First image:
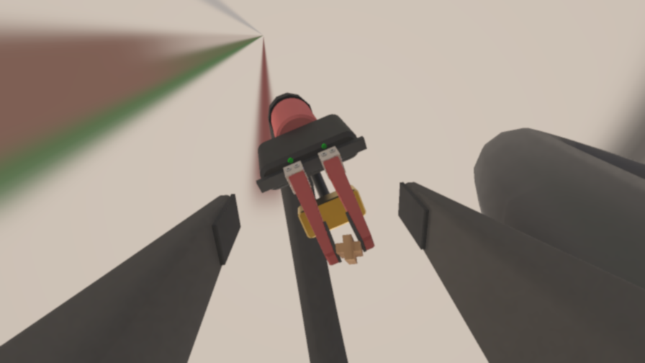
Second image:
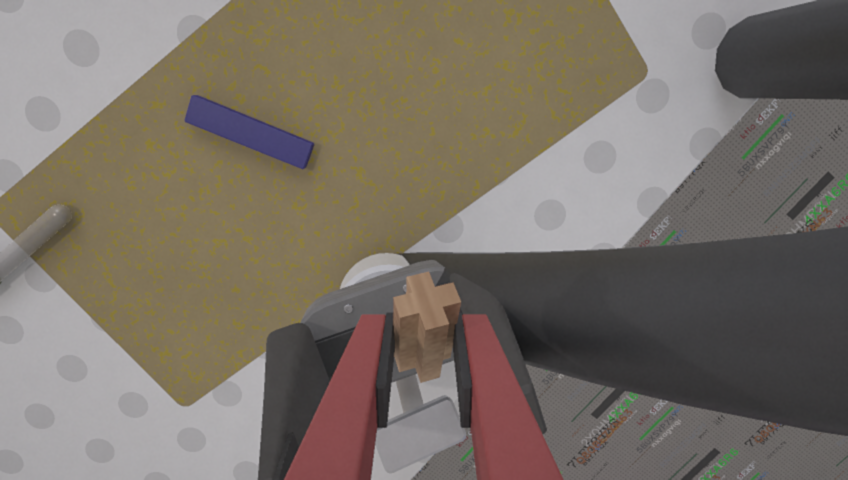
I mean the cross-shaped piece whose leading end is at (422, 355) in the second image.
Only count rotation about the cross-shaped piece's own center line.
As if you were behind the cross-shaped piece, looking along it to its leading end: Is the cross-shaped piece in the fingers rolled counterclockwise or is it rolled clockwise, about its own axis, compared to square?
counterclockwise

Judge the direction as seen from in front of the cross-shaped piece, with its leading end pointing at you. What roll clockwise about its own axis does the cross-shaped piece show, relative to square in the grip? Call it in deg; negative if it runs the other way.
18

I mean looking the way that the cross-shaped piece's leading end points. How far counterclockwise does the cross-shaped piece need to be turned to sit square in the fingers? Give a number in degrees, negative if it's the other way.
-18

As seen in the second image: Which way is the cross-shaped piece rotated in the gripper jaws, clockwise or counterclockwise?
counterclockwise
